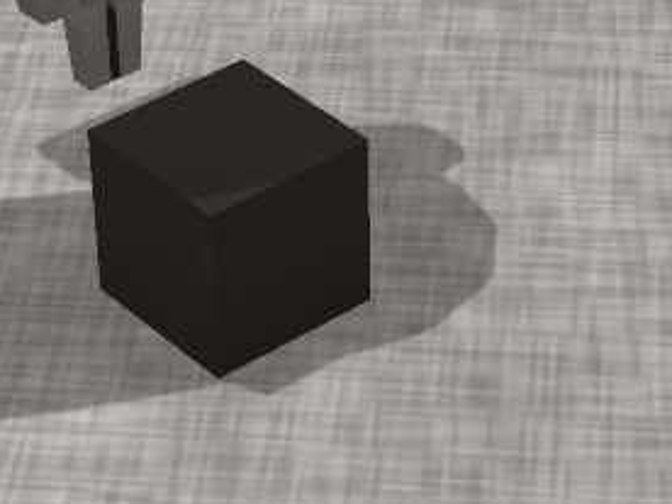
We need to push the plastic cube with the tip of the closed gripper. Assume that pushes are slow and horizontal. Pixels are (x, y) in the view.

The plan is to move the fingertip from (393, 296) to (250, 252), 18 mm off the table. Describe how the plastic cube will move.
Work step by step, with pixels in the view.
In the view, it goes mostly left.
The center of mass is at (231, 216). Projected to the push's height, it's at (232, 245).
The push's line passes through the center of mass.
Pushing left, through the center of mass, slides it with almost no turn.
Answer: It slides along with almost no turn.
